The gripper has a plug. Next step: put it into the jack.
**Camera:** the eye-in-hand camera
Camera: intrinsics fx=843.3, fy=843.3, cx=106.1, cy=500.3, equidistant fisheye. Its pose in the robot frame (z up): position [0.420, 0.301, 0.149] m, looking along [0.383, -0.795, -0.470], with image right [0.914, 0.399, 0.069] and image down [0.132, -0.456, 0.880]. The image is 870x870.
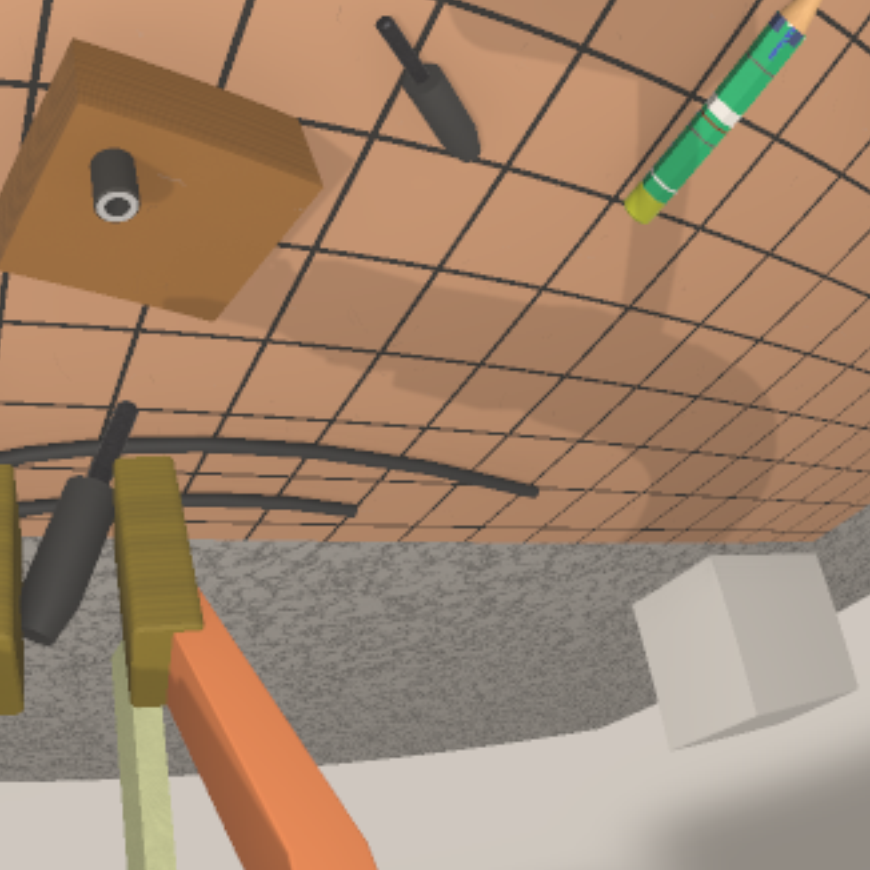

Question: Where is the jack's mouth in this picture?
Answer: [117, 206]
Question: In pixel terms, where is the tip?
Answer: [129, 405]
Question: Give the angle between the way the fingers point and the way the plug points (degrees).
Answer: 28.7°
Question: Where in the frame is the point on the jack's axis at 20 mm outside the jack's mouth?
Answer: [126, 287]
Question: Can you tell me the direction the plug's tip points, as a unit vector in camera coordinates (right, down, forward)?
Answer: [0.33, -0.83, 0.44]
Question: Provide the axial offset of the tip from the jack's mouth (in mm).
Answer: 32 mm
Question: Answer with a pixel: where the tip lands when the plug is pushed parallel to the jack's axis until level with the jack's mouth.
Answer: [115, 271]
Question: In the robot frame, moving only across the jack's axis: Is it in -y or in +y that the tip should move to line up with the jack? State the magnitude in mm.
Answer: +y, 16 mm
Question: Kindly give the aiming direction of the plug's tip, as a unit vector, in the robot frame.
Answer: [0.36, 0.16, -0.92]
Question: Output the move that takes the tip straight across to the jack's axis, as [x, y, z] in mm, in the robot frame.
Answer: [-6.5, 15.7, 0.0]
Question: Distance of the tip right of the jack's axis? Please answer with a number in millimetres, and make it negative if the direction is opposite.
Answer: -2
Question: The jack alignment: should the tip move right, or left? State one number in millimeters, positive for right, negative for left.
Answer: 2
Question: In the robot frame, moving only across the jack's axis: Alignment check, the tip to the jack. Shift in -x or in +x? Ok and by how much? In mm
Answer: -x, 7 mm
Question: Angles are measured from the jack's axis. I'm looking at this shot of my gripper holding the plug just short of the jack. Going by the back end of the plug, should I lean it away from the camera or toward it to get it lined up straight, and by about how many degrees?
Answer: Away from the camera, 2.2°
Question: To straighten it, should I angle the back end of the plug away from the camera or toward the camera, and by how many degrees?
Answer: Away from the camera, 2.2 degrees
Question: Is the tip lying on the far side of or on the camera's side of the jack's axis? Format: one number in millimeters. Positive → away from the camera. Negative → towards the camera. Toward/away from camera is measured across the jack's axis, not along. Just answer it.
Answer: 17
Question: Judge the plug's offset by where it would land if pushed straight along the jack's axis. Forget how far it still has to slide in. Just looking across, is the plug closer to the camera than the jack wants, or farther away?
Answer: farther away
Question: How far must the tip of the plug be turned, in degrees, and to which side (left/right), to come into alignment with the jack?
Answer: 23.3 degrees, left
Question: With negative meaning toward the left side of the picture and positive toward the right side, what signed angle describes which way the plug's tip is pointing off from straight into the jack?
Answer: +23.3°
